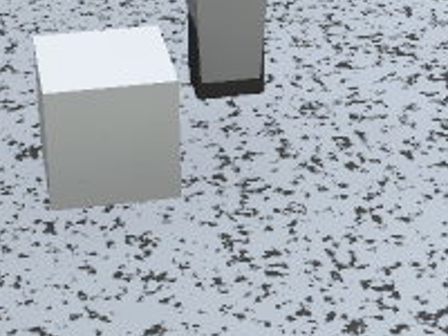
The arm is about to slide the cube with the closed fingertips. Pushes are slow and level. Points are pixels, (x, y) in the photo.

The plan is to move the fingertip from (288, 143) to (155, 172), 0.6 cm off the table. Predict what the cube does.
It slides, and turns clockwise by about 15° (seen from above).
